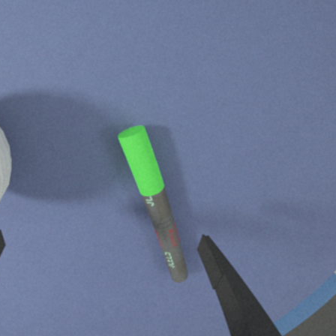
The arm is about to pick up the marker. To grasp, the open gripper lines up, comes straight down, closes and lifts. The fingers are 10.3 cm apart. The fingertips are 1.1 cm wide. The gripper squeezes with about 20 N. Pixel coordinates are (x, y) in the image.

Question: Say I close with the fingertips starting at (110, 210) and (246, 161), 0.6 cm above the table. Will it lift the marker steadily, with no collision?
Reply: Yes.
